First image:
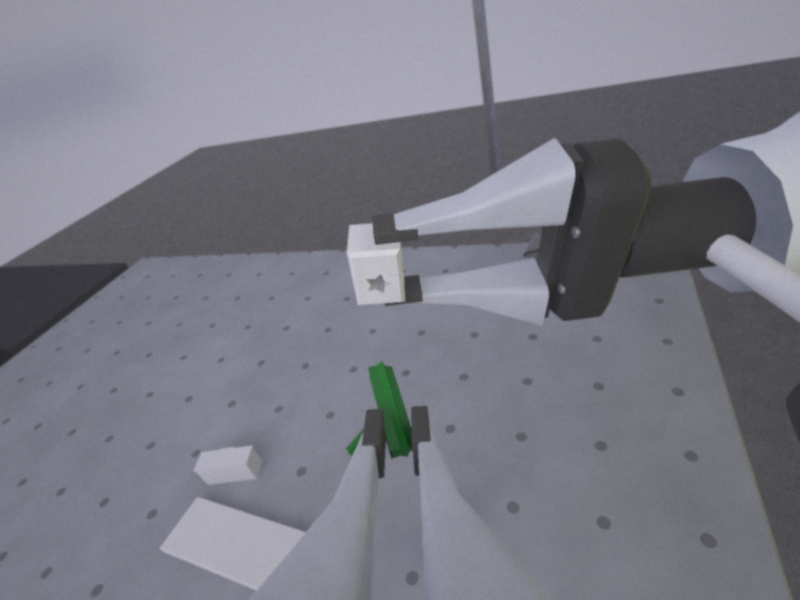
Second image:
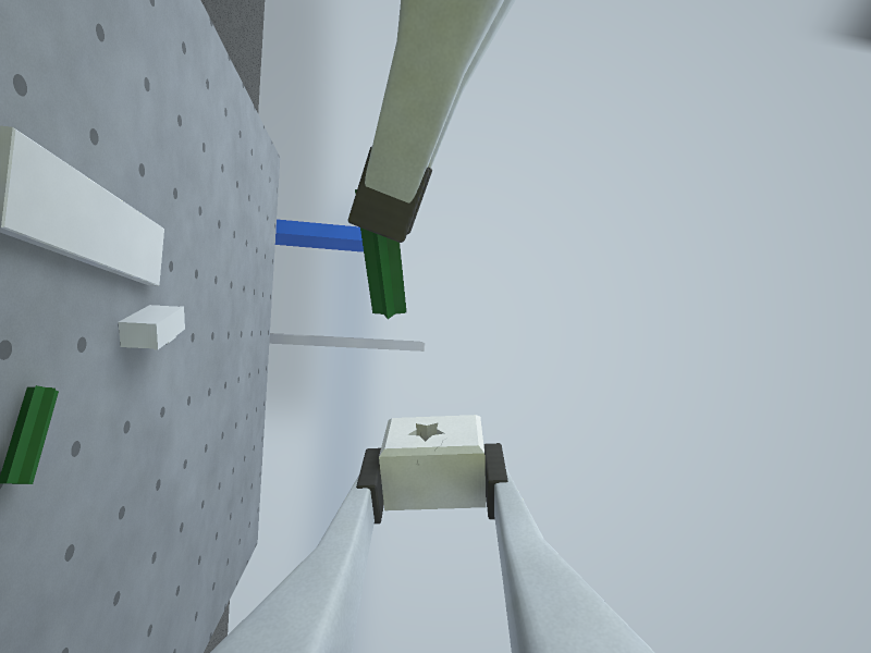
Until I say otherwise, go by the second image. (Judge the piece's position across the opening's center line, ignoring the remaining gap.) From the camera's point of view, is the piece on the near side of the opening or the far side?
The far side.
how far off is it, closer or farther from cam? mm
farther, 1 mm
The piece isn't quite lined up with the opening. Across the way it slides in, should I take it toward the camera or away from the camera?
toward
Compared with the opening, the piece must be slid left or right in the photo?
Right
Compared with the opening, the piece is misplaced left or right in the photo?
Left
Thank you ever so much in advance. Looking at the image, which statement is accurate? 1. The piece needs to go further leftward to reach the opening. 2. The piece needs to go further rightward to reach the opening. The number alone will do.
2
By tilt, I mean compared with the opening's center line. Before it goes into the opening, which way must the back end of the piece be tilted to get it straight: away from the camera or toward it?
The back end must be tilted 13° away from the camera.
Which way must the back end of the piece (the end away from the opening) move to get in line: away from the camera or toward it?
Away from the camera
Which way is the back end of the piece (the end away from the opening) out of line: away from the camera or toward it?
Toward it
